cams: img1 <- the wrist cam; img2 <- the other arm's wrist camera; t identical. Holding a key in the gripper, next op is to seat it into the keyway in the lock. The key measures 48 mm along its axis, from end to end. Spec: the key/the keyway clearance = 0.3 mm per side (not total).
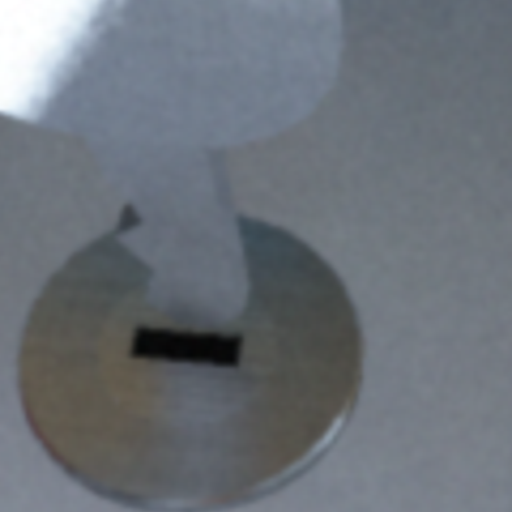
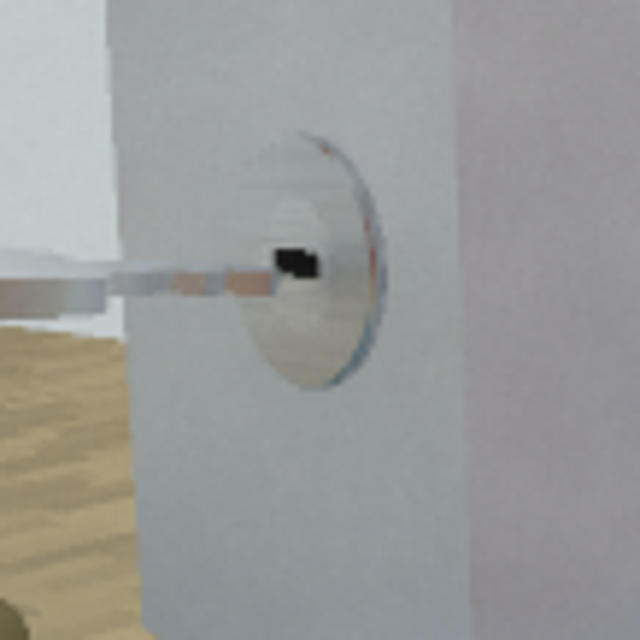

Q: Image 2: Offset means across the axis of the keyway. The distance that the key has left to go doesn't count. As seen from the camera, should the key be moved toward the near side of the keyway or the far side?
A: near
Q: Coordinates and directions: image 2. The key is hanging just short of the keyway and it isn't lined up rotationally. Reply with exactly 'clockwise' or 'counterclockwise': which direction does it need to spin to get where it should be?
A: counterclockwise
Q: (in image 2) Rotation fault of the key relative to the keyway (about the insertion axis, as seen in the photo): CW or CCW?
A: CW
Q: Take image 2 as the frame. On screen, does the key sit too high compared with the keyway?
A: No
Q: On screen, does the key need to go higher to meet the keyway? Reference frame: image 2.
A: Yes
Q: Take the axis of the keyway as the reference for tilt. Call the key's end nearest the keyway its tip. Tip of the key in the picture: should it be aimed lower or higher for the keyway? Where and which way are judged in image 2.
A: higher
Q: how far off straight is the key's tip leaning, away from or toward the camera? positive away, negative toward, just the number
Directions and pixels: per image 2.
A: +4°
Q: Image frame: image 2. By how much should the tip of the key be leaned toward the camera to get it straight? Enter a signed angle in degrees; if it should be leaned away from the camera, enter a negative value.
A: 4°
